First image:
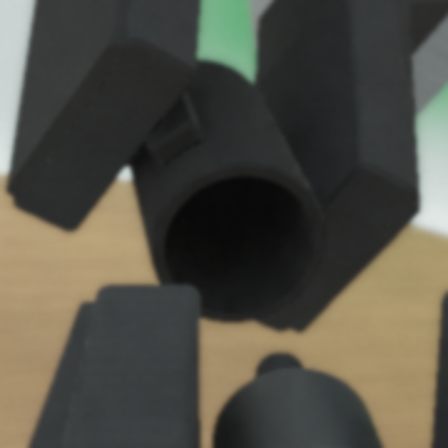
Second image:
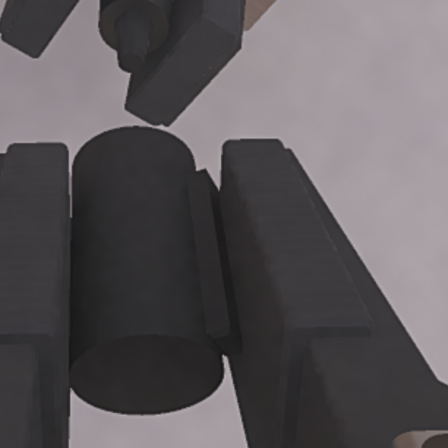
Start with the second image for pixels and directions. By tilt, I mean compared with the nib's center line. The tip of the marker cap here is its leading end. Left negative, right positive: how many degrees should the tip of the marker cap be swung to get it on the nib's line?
6°

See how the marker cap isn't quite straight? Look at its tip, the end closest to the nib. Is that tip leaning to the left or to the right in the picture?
Left

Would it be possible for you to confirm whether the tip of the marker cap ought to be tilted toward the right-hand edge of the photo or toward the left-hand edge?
It ought to be tilted toward the right-hand edge.

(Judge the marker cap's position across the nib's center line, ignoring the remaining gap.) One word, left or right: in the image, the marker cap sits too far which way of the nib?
right

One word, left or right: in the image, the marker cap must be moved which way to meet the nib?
left
